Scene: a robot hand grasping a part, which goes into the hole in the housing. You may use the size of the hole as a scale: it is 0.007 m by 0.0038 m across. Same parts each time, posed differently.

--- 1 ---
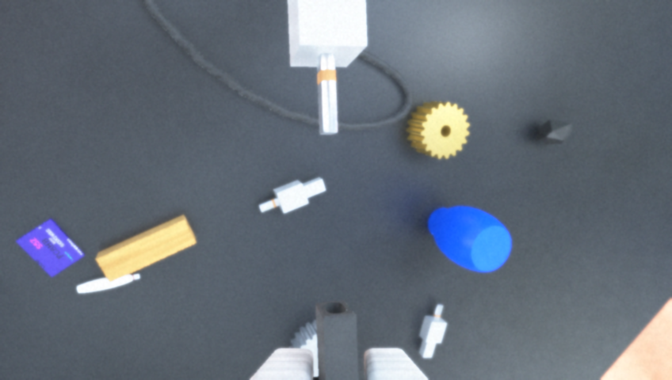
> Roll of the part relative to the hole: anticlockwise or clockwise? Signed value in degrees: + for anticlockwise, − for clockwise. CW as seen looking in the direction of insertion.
0

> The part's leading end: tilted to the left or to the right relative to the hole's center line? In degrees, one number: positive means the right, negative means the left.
0
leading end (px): [328, 133]
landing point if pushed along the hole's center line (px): [334, 307]
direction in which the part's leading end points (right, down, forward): [0.04, 1.00, 0.03]

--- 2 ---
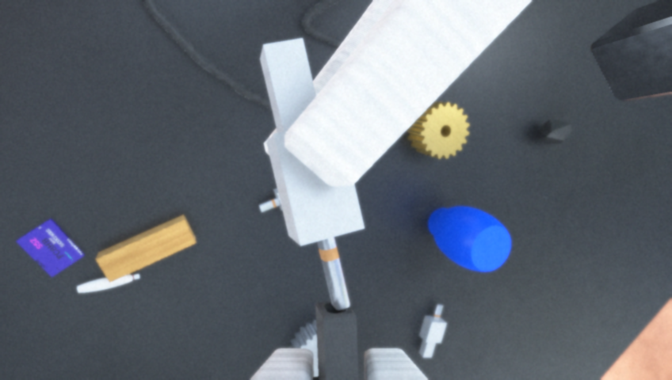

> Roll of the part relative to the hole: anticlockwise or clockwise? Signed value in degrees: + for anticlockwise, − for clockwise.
2

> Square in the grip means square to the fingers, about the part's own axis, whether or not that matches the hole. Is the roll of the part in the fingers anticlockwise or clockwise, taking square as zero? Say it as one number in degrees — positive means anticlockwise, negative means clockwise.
-3

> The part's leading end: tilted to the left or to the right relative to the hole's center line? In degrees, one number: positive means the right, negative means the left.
11
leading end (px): [340, 304]
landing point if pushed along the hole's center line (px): [341, 307]
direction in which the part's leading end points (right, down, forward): [0.23, 0.97, 0.04]

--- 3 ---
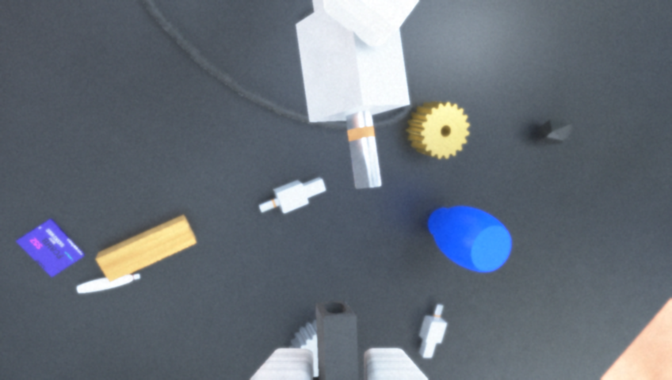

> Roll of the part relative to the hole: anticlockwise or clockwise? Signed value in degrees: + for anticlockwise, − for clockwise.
27

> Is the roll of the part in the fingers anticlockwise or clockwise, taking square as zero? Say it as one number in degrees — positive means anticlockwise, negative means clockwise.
27

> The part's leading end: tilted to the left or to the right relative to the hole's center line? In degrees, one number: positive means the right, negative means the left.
6
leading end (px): [368, 187]
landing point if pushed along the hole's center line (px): [372, 304]
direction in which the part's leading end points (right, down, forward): [0.14, 0.99, 0.01]

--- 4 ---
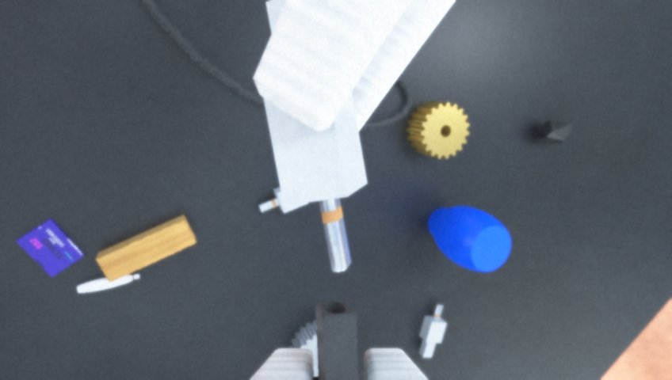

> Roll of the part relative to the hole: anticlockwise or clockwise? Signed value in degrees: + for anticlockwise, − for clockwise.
-28

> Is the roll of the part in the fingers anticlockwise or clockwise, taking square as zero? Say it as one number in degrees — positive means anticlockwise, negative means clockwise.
-10

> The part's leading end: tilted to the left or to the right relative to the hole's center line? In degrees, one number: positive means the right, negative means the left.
8
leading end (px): [341, 266]
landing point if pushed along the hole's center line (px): [343, 306]
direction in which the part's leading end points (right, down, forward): [0.17, 0.98, 0.09]

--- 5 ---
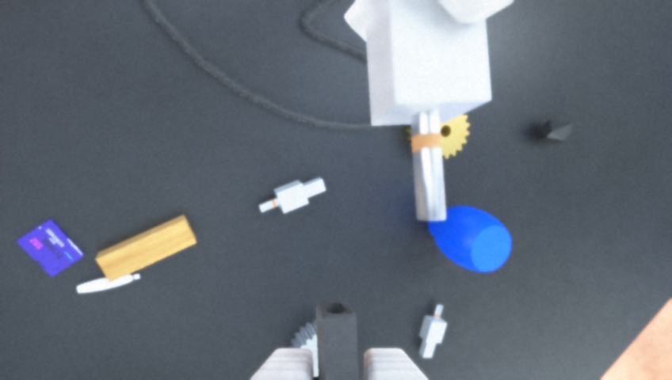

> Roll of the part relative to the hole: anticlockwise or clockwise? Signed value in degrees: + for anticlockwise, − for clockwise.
-6

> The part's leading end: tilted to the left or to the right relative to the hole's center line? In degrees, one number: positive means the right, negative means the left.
2
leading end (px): [431, 219]
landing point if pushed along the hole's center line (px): [435, 359]
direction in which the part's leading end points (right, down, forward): [0.06, 1.00, -0.04]

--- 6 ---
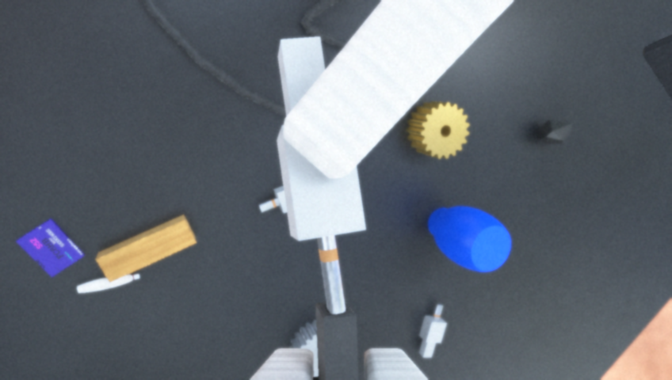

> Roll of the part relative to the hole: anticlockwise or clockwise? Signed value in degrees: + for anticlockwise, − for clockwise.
-1

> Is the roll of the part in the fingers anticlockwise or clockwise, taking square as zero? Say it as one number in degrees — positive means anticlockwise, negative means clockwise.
2

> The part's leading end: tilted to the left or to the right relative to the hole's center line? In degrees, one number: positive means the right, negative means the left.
6
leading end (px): [336, 309]
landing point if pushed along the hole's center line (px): [336, 312]
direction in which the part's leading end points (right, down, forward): [0.15, 0.99, -0.04]

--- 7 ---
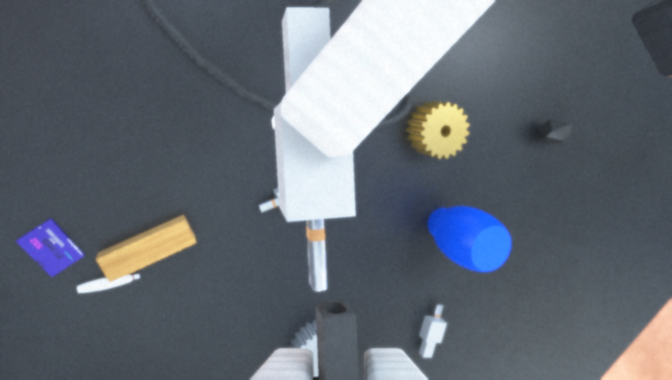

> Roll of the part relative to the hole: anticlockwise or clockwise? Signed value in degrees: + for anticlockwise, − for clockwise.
0

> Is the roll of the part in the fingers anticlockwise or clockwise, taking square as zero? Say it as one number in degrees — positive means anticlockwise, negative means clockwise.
0

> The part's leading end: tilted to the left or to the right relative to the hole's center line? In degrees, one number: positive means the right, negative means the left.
1
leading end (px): [318, 286]
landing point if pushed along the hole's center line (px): [319, 309]
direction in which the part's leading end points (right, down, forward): [0.04, 0.99, 0.10]

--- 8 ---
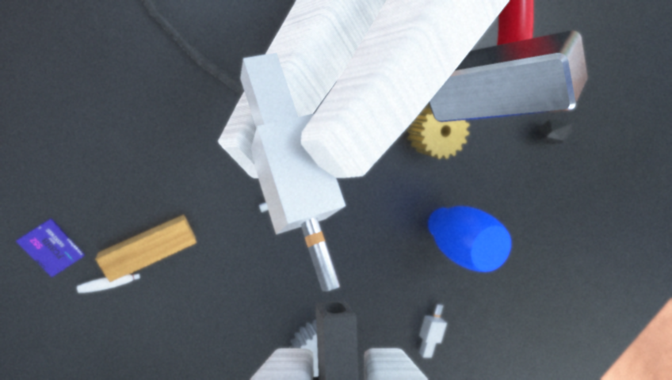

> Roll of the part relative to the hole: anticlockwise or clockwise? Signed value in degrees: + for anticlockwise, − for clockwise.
7

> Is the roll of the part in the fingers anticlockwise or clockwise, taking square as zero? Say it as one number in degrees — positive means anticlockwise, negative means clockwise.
-29

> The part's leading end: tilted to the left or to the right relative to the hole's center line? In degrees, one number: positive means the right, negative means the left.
16
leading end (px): [330, 289]
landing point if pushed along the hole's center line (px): [331, 301]
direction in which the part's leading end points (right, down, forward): [0.32, 0.94, -0.15]
